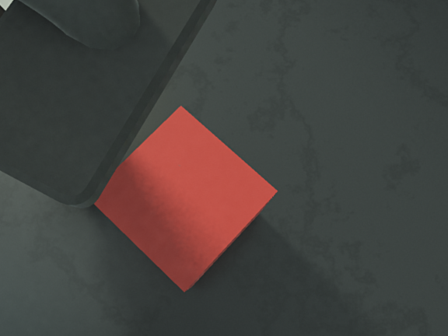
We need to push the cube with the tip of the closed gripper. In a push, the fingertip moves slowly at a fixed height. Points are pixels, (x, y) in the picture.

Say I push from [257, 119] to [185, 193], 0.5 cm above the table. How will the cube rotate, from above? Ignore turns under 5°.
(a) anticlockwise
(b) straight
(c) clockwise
a
